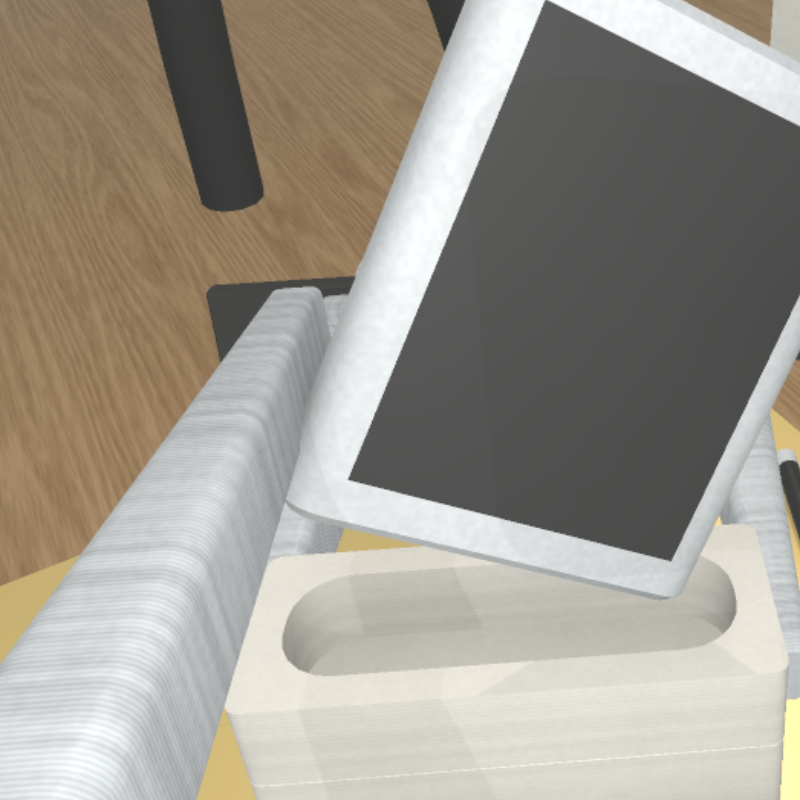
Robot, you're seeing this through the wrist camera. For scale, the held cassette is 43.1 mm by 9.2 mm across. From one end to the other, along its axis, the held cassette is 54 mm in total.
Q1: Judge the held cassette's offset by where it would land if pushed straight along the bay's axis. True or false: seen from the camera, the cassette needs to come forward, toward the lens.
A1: False

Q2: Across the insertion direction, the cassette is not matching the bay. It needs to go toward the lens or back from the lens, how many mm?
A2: Back from the lens, 4.2 mm.

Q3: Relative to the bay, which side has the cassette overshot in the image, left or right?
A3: Left

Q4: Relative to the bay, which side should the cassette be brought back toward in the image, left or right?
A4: Right

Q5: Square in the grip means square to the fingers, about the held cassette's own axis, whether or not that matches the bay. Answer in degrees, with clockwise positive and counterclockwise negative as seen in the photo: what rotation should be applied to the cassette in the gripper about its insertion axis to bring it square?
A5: +19°

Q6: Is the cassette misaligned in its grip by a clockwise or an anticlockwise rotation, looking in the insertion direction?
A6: Anticlockwise

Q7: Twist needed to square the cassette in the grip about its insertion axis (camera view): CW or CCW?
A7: CW

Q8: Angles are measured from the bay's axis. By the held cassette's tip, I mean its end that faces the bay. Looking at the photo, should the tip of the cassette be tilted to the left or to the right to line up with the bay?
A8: To the right.

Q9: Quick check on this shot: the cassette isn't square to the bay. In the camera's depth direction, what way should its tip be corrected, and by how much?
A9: Away from the camera, 15°

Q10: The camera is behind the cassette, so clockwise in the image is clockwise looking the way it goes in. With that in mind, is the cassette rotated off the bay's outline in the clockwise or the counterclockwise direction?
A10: It's rotated off in the counterclockwise direction.
